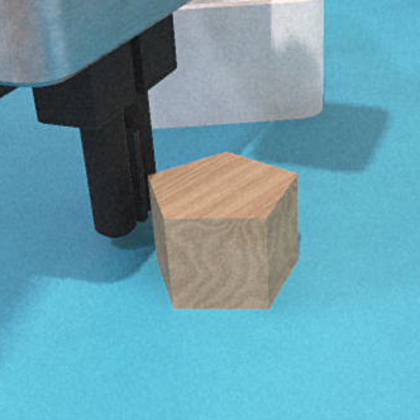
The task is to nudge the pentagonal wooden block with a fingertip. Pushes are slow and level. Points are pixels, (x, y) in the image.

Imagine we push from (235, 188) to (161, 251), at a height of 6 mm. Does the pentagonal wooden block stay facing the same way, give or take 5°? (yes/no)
no
